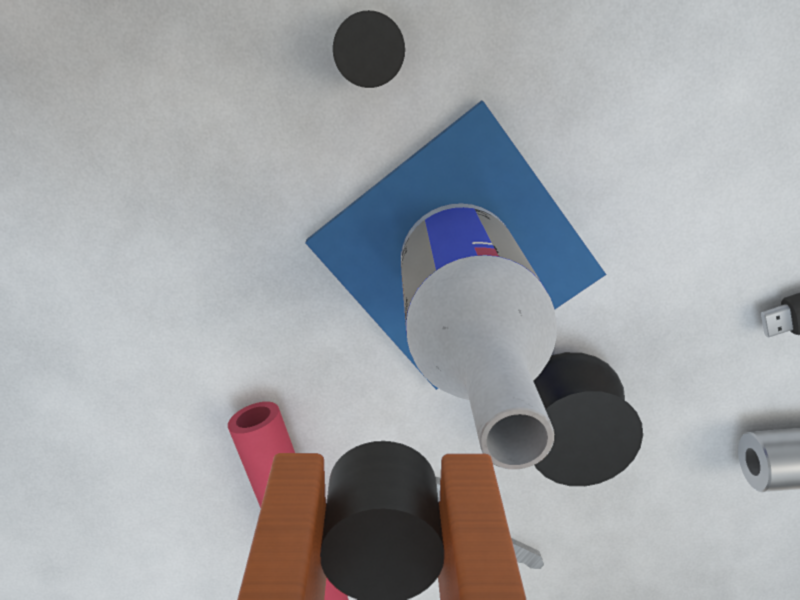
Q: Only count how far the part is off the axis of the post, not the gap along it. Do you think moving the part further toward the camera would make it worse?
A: No
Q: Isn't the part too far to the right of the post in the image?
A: No
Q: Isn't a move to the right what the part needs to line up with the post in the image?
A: Yes
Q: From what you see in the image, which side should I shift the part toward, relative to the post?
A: The right
